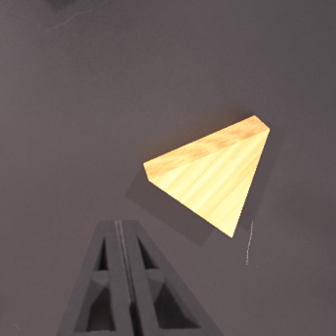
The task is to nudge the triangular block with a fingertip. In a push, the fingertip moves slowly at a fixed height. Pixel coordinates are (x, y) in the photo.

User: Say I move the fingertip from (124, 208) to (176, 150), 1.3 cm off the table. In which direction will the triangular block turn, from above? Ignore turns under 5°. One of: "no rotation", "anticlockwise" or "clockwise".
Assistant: clockwise
